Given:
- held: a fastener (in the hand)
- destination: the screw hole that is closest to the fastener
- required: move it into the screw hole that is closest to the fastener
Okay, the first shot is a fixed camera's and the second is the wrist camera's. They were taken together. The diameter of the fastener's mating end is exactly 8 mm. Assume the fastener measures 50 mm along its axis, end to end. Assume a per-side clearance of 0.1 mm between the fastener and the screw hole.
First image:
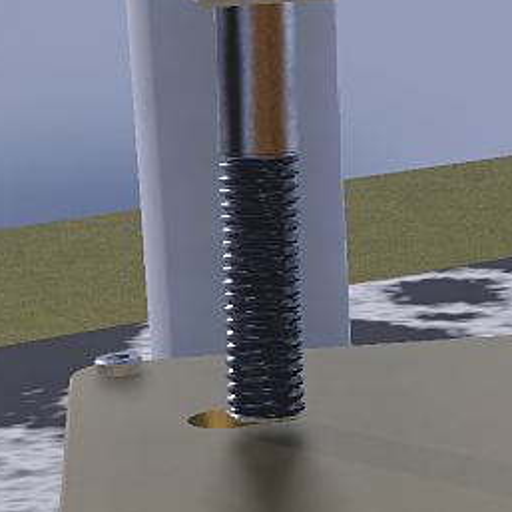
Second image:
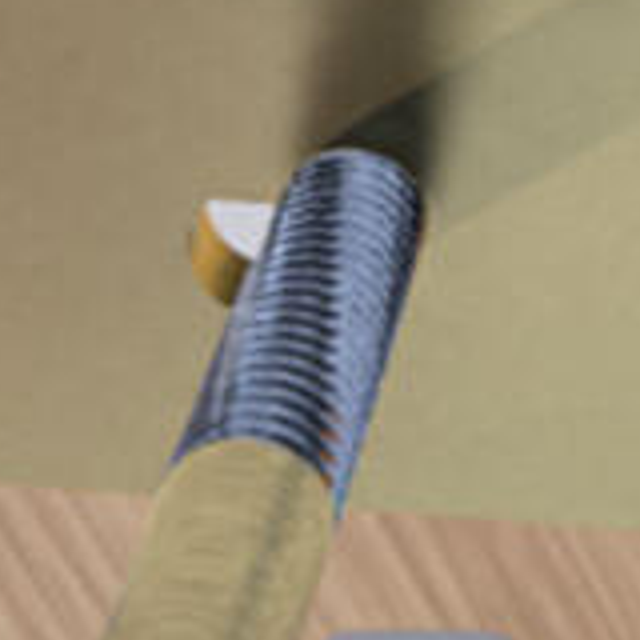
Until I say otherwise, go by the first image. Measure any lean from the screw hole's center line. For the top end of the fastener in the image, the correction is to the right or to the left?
left

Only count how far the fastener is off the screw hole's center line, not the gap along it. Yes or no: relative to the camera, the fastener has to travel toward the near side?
No

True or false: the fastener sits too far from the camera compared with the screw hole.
False

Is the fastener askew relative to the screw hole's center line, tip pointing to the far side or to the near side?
near side
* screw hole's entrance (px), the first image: (228, 418)
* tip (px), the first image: (266, 415)
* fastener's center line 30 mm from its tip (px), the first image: (257, 110)
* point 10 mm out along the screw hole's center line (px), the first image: (222, 320)
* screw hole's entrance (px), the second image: (266, 252)
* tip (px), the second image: (354, 213)
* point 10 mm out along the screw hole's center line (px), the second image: (229, 363)
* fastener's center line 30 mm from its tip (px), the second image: (225, 574)
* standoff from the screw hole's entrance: 1.2 mm
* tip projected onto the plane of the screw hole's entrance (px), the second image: (357, 201)
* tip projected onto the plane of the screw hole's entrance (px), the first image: (266, 427)

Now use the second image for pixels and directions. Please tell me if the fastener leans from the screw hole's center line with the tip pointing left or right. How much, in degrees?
right, 2°
